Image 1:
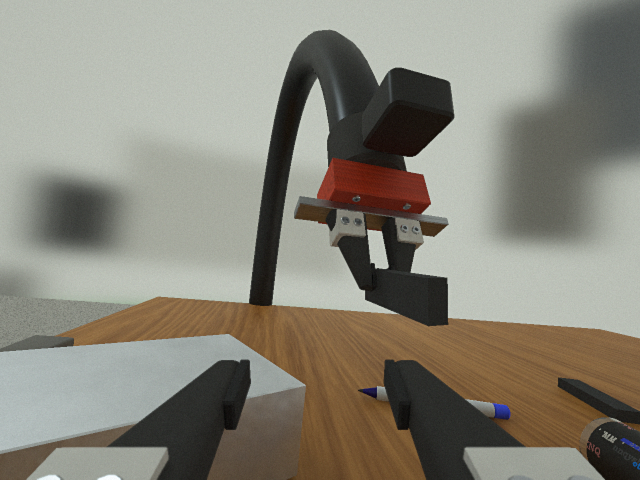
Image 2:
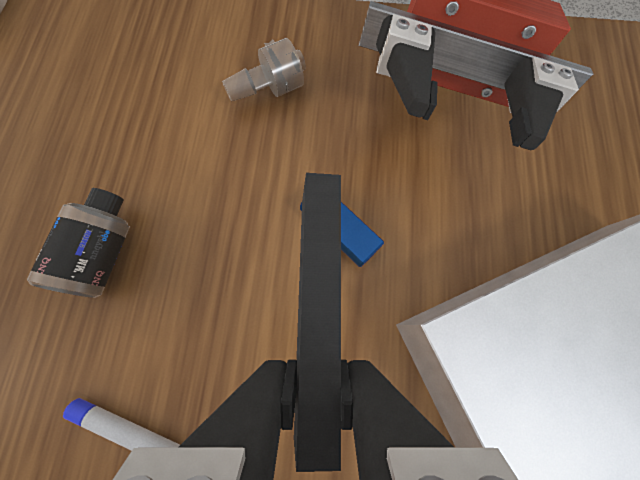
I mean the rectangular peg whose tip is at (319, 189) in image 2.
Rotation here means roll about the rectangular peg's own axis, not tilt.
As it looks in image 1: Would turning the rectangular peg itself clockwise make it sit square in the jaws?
Yes
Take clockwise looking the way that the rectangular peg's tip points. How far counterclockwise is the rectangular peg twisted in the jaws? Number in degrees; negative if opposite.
-6
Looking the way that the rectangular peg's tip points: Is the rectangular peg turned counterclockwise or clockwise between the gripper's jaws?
Clockwise
